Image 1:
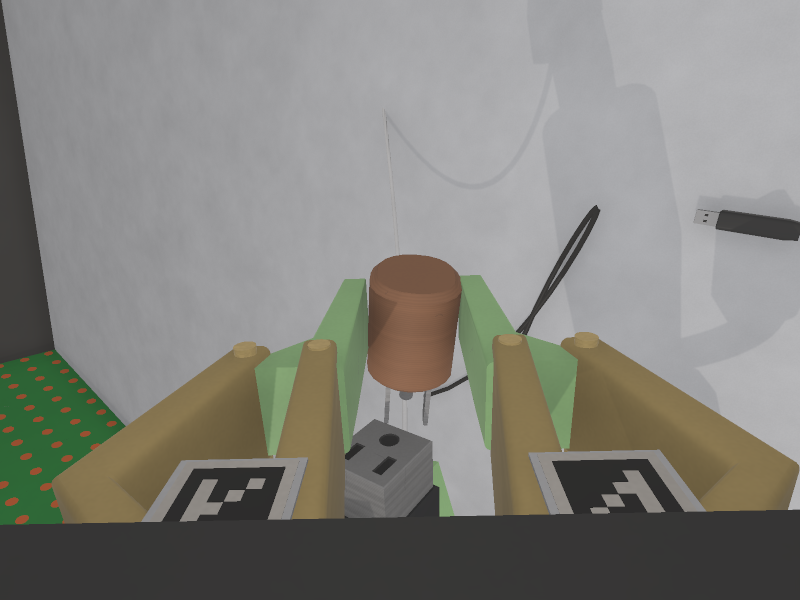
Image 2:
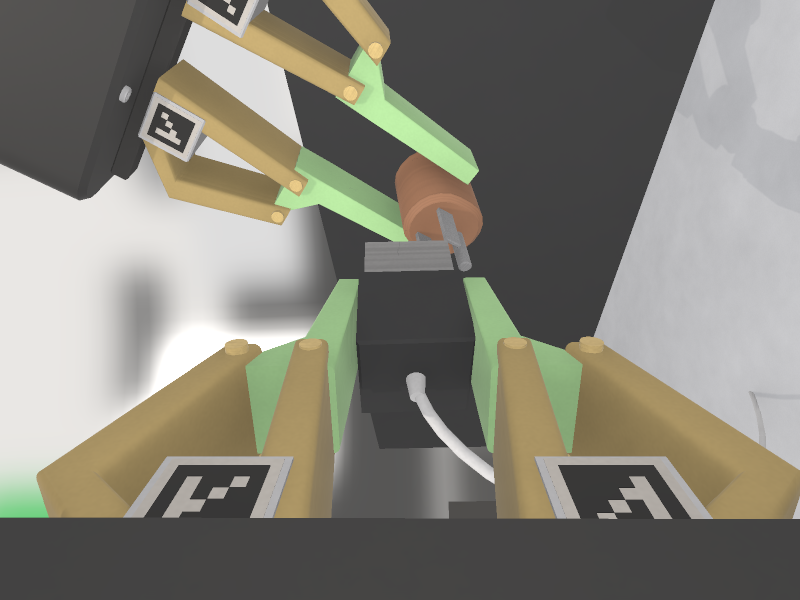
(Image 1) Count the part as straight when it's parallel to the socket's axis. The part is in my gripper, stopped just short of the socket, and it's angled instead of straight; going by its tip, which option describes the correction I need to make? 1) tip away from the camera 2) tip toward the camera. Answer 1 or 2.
2
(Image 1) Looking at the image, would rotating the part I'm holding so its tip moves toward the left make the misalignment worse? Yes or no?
Yes
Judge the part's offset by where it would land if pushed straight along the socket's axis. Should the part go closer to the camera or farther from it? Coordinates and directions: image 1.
Closer
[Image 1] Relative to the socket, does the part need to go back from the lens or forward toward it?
Forward toward the lens, 13.5 mm.
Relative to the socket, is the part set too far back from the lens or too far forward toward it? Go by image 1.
Too far back from the lens, 13.5 mm.
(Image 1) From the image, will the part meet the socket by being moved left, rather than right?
Yes
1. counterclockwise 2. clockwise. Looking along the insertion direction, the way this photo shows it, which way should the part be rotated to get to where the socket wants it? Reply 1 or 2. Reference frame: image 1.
2
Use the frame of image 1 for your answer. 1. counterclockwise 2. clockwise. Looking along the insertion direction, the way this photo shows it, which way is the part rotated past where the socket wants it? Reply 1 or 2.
1
